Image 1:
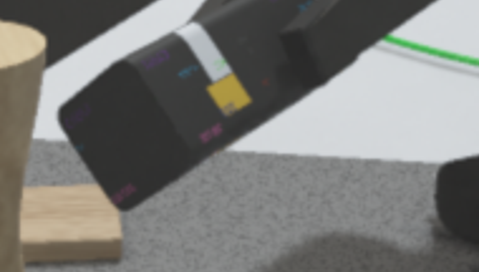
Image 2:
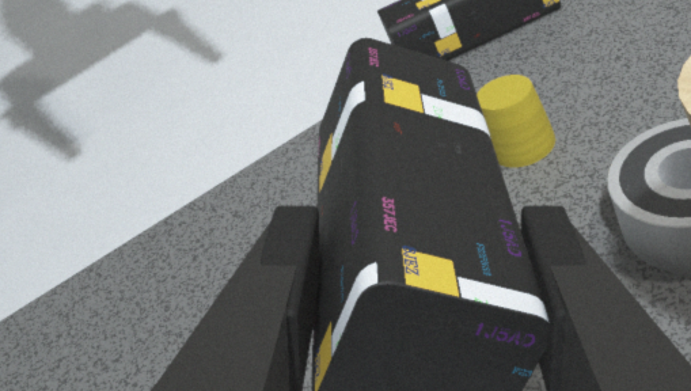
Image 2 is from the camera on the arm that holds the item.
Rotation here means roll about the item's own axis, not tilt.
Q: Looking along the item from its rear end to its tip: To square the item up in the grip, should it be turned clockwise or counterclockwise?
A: Counterclockwise
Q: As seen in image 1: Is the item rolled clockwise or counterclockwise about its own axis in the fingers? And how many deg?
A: 20° counterclockwise
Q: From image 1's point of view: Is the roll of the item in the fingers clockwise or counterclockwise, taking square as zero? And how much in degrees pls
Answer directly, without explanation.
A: 20° counterclockwise
